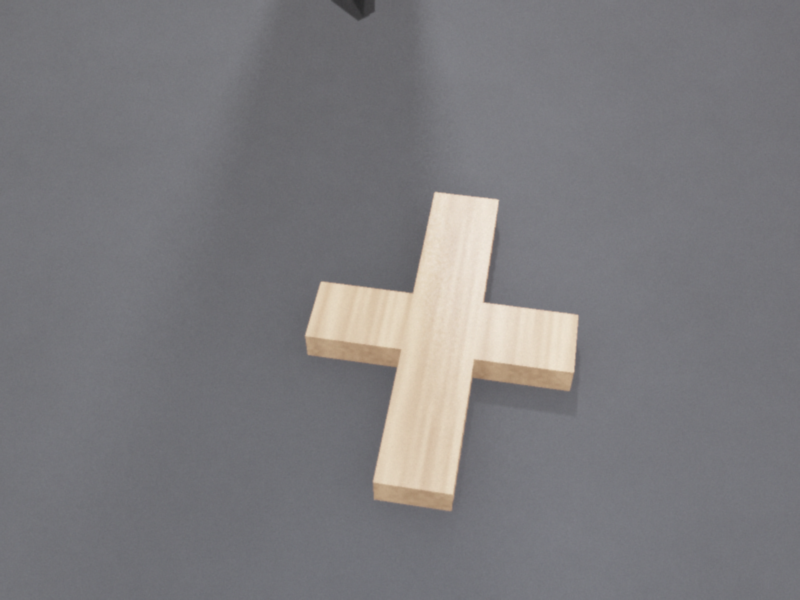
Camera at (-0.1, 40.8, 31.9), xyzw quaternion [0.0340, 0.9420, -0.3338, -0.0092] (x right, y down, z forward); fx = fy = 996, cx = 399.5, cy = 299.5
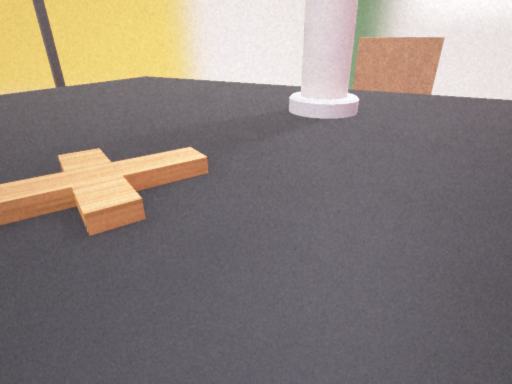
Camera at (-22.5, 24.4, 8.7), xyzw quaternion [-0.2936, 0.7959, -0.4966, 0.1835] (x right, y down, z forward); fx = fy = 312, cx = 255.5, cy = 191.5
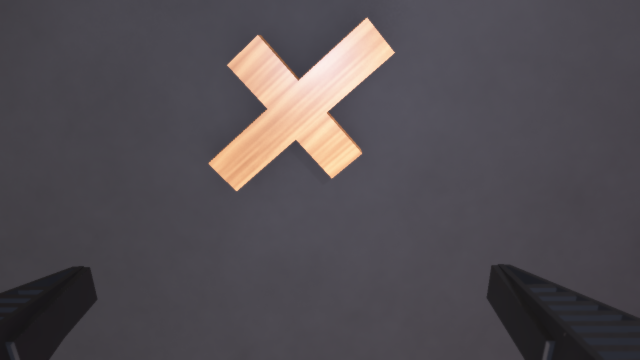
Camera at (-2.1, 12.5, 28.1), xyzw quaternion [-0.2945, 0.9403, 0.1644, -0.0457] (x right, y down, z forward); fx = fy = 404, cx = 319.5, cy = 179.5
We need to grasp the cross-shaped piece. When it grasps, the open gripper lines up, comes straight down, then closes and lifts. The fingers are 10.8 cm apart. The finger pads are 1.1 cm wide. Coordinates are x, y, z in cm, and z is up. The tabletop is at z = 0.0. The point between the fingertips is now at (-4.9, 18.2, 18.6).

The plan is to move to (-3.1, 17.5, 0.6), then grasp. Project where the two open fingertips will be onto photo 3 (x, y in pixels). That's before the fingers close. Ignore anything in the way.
(215, 110) and (374, 109)

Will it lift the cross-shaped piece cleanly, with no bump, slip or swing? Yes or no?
Yes
